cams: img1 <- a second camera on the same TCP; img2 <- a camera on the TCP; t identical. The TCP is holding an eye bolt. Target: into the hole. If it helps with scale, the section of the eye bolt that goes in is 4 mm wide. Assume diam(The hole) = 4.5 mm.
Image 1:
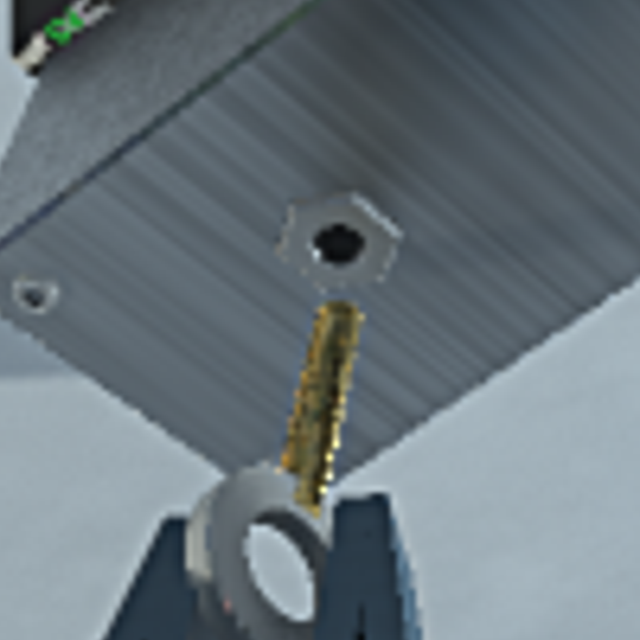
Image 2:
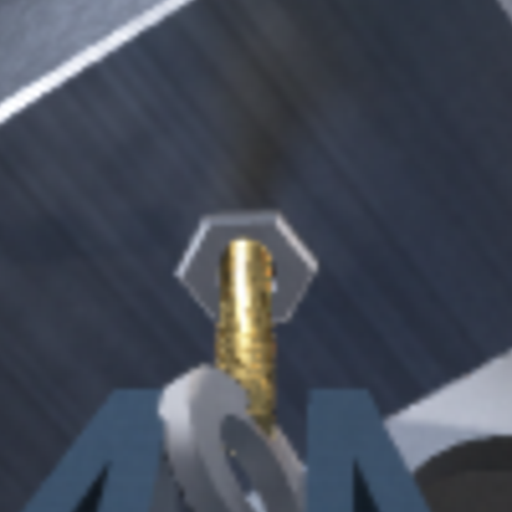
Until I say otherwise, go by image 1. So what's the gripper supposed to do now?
Tilt the eye bolt's back end 2° right, pivoting on its tip. Move the eye bolt 1 mm left and 4 mm closer to the camera. Then guide it straight in.
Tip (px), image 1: (339, 316)
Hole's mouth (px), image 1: (339, 246)
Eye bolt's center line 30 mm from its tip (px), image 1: (276, 592)
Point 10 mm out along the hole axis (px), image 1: (325, 323)
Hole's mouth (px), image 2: (246, 273)
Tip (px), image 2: (245, 260)
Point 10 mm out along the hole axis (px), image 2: (241, 343)
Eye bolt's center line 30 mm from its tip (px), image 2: (245, 501)
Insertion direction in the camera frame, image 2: [0.00, -0.55, 0.83]
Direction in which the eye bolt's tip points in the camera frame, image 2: [-0.04, -0.55, 0.83]
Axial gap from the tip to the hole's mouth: 5 mm
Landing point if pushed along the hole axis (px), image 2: (248, 229)
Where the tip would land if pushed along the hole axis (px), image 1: (345, 281)
